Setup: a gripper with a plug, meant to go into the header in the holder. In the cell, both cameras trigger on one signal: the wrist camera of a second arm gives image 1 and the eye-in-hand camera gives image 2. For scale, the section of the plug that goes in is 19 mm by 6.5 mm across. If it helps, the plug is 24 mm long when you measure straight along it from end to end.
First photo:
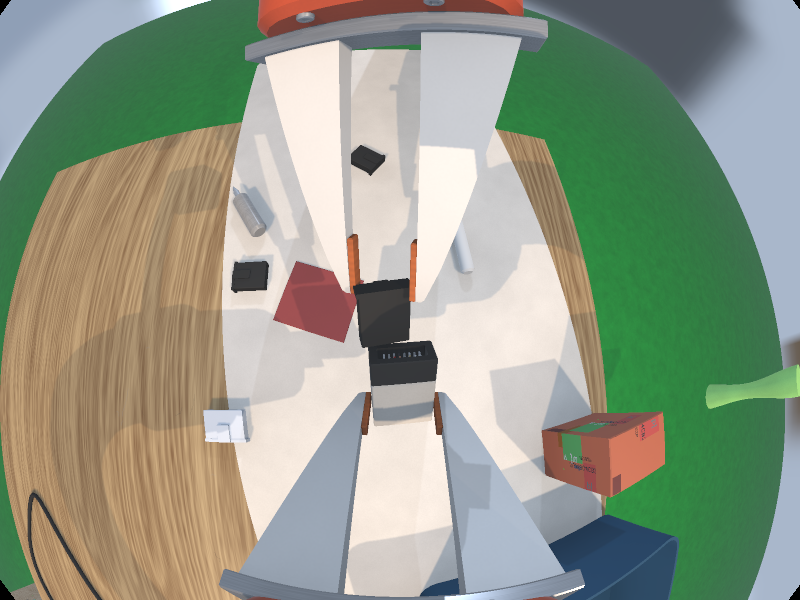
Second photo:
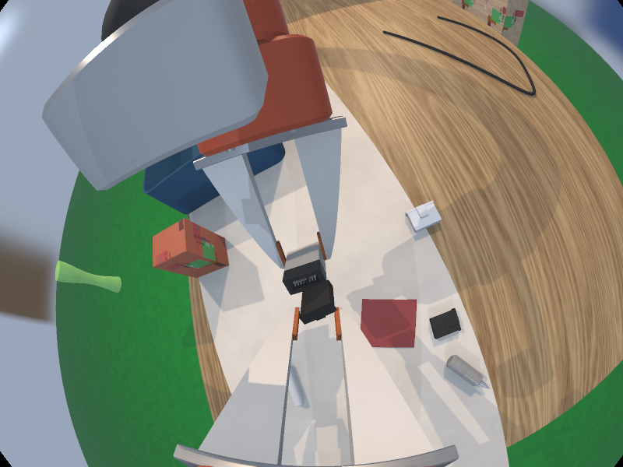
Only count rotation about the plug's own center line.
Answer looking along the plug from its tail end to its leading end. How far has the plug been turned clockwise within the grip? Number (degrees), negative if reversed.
-30
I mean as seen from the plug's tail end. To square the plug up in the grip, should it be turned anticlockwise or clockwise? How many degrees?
30° clockwise
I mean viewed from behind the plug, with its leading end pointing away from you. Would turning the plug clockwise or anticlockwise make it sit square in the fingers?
Clockwise
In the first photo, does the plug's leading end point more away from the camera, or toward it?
Away
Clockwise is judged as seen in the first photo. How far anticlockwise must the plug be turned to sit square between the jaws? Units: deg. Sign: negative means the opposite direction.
-30
